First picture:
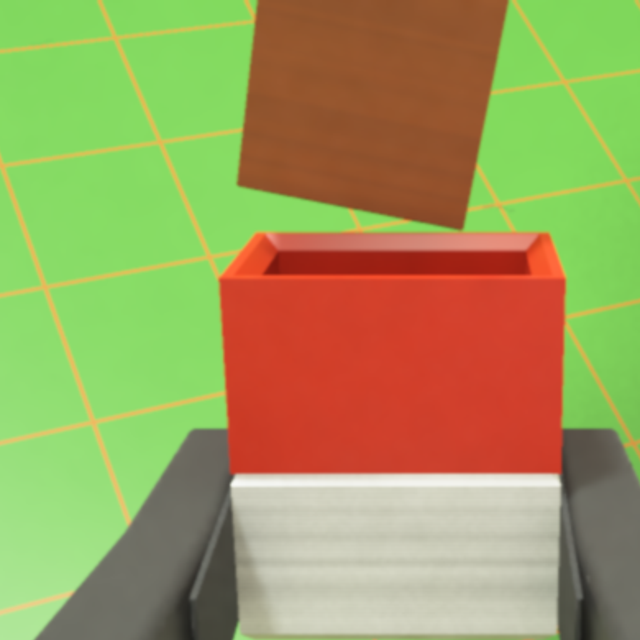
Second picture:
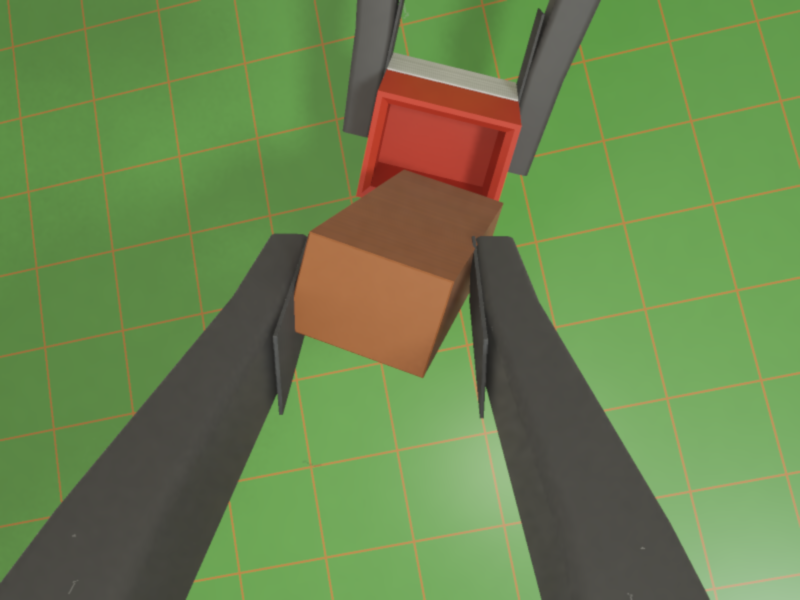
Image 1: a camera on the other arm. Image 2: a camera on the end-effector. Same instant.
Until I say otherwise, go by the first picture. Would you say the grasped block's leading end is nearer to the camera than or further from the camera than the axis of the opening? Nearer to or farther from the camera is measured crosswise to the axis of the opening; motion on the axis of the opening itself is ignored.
further
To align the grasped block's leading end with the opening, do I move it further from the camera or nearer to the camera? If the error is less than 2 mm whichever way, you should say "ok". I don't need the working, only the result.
nearer
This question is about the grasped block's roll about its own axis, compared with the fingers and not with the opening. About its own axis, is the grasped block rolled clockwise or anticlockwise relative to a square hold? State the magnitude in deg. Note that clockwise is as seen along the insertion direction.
clockwise, 15.8°
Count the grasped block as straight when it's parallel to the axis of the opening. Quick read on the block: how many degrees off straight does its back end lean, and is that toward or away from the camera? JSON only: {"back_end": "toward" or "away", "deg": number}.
{"back_end": "toward", "deg": 9.9}
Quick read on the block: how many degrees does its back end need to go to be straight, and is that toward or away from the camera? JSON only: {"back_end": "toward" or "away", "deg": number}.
{"back_end": "away", "deg": 9.9}
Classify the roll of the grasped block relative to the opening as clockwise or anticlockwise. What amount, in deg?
clockwise, 1.7°
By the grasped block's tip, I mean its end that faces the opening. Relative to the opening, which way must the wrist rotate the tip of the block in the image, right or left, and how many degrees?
Right, 10.2 degrees
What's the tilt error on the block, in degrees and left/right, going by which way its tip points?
10.2° left
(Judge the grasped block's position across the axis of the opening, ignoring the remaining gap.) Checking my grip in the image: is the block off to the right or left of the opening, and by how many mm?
Left, 4.4 mm
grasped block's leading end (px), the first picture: (358, 185)
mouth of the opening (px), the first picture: (398, 253)
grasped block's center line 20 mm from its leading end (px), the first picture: (385, 14)
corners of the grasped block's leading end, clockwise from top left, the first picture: (263, 143), (469, 184), (463, 231), (236, 187)
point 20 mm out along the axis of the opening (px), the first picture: (395, 67)
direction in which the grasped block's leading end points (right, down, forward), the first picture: [-0.19, 0.85, 0.48]
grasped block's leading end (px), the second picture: (442, 220)
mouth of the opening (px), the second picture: (436, 162)
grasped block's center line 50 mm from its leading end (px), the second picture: (396, 272)
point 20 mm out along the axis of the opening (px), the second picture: (431, 191)
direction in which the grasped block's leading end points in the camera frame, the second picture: [0.23, -0.29, 0.93]
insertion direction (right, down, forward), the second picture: [0.09, -0.48, 0.87]
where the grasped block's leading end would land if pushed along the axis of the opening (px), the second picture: (443, 211)
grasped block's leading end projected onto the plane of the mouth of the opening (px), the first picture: (360, 234)
